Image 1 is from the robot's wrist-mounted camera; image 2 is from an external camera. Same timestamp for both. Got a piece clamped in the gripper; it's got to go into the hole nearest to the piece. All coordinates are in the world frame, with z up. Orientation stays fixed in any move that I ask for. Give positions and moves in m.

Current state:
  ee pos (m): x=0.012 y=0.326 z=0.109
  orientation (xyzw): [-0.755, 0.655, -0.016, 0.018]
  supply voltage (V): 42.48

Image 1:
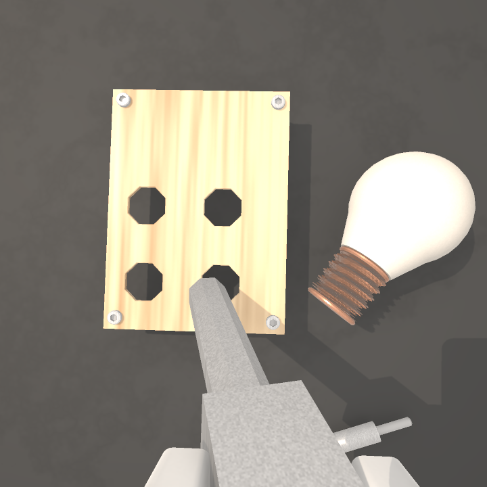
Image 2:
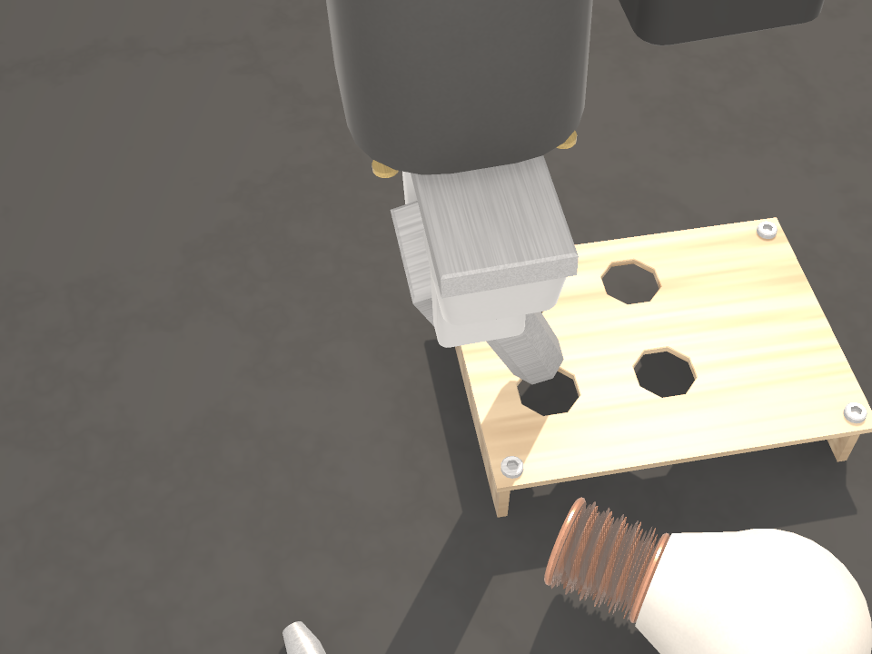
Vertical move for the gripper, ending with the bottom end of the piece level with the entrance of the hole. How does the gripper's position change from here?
x=0.000 y=0.000 z=-0.010
